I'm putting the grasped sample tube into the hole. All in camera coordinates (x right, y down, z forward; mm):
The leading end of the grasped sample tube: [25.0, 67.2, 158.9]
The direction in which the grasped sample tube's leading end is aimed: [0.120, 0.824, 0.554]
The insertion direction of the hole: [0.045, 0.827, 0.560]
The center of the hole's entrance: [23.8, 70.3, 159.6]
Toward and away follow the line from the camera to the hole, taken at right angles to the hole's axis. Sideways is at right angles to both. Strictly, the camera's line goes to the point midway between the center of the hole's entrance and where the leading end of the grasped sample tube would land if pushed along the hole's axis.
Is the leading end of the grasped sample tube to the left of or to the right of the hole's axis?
right
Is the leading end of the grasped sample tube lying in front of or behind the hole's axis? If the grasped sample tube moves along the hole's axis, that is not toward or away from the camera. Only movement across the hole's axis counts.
behind
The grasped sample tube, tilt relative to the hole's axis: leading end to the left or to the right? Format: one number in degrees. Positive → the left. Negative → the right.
-4.3
